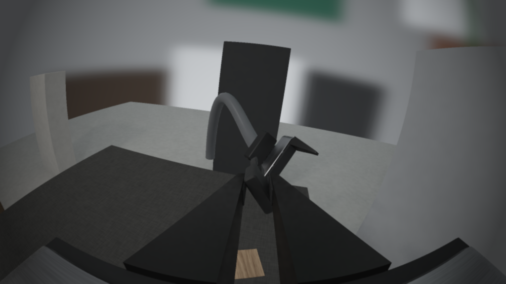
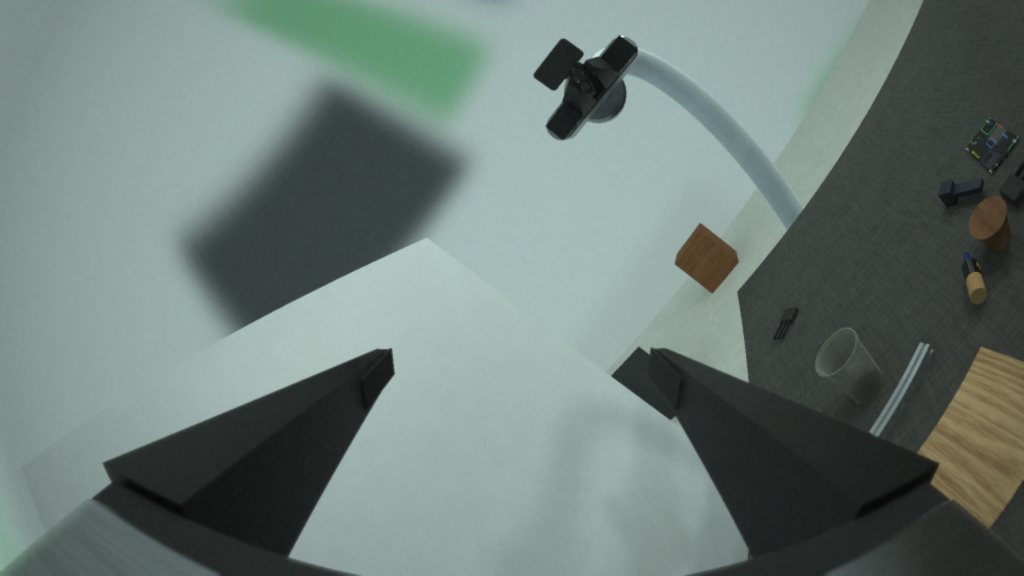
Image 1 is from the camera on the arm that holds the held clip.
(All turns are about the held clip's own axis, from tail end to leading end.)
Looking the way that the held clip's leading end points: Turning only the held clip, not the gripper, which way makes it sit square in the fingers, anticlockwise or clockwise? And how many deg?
clockwise, 30°
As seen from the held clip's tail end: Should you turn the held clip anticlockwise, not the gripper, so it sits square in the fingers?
no
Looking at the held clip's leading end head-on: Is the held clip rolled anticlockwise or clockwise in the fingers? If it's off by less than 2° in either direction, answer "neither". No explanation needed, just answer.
clockwise
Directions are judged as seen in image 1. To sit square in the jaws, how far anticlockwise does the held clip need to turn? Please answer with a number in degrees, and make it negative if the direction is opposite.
-30
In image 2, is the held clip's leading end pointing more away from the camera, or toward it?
toward
